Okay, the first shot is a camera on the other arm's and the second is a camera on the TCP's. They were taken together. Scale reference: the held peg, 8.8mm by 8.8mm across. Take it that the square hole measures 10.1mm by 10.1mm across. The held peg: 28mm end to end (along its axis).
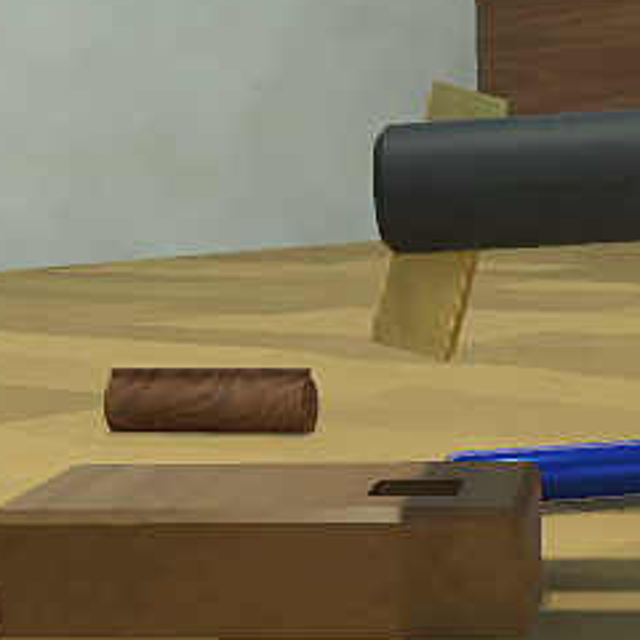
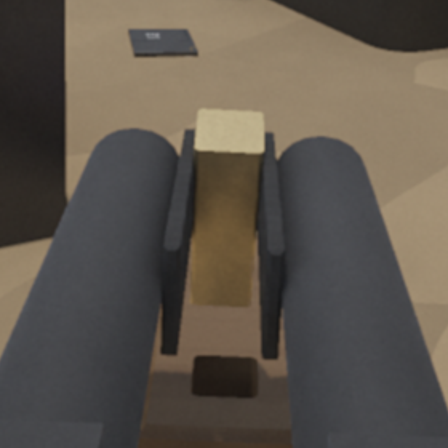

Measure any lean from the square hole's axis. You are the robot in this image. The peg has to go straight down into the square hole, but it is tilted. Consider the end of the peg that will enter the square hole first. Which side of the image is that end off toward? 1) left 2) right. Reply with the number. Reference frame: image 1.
1

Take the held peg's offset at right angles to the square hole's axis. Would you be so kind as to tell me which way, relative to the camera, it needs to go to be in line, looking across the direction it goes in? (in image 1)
Away from the camera

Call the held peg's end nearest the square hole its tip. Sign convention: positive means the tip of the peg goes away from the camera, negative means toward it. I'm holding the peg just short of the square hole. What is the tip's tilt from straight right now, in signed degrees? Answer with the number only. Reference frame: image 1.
2
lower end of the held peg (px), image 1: [412, 347]
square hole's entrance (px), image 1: [416, 487]
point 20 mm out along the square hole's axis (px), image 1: [411, 308]
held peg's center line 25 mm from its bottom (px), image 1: [468, 121]
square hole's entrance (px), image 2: [225, 375]
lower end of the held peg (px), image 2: [221, 283]
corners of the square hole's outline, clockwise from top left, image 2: [193, 354], [257, 357], [258, 398], [189, 396]
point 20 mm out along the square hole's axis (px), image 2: [230, 257]
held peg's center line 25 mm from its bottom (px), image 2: [229, 149]
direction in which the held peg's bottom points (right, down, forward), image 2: [-0.05, 0.85, 0.52]
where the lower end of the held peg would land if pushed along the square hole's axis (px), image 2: [217, 376]
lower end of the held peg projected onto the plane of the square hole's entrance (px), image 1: [416, 489]

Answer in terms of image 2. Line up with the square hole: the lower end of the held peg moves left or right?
right
